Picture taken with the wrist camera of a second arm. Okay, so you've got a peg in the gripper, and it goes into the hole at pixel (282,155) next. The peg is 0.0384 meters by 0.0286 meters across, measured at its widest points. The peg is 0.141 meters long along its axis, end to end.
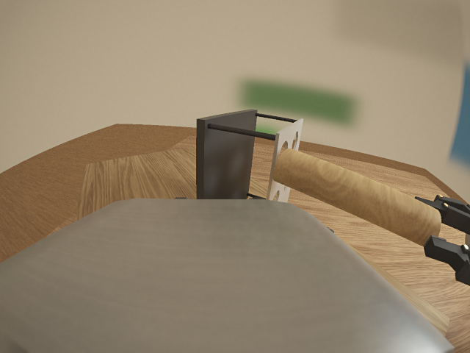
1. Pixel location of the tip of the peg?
[283, 164]

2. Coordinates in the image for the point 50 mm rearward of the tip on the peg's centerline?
[337, 186]

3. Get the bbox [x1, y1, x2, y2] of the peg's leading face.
[272, 148, 291, 181]

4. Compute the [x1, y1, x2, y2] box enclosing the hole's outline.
[277, 140, 287, 171]

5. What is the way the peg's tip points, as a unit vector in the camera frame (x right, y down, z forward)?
[-0.80, -0.36, 0.48]

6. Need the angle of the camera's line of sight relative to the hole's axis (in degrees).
79 degrees

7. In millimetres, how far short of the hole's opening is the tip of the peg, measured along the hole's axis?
5 mm

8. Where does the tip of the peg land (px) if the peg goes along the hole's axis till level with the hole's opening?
[277, 163]

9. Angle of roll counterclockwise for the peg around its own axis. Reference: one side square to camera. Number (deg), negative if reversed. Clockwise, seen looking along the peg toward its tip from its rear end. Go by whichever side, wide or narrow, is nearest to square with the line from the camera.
29

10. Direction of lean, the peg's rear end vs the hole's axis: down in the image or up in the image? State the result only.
Down

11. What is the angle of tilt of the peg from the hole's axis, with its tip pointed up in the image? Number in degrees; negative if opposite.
6

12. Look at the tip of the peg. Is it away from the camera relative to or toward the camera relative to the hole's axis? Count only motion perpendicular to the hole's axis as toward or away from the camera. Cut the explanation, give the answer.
Toward

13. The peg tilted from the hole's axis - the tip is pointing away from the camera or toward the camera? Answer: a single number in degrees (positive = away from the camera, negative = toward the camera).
8

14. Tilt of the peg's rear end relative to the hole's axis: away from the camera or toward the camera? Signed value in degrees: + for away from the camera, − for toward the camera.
-8

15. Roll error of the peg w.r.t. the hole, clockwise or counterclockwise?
Counterclockwise

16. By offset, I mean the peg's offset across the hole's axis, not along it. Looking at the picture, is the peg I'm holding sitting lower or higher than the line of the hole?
lower
